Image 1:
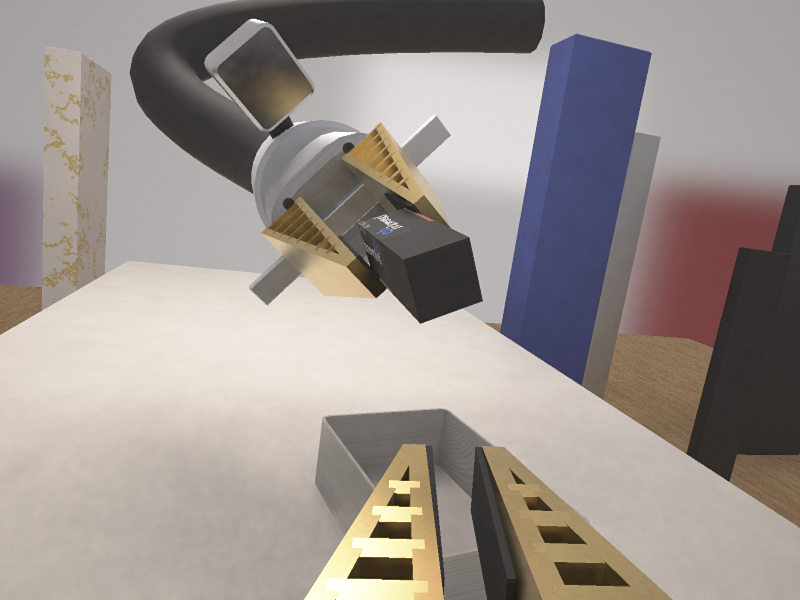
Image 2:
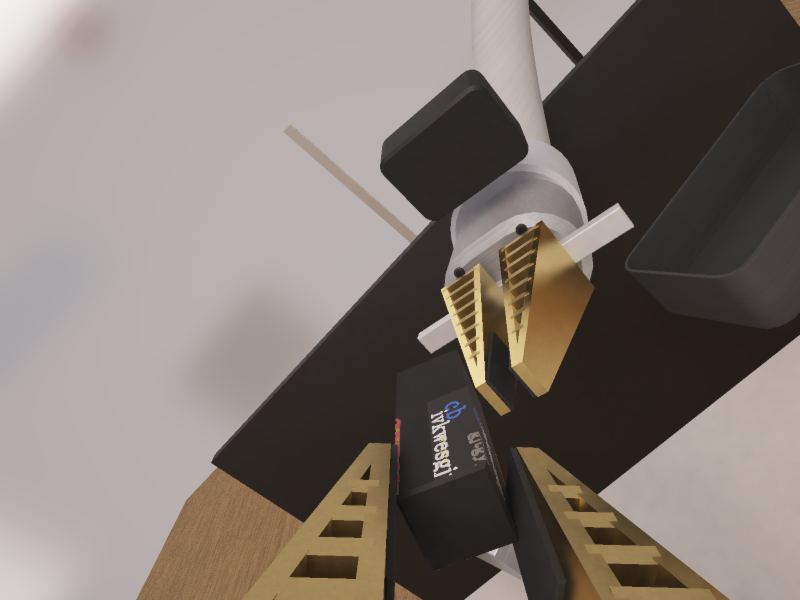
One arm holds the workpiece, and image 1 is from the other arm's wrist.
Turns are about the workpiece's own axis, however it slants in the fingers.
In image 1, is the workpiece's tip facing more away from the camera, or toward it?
toward
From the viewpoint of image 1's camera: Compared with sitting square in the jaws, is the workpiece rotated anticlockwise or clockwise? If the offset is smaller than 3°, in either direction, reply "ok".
clockwise
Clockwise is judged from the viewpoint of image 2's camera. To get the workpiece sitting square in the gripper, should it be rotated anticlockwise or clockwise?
clockwise
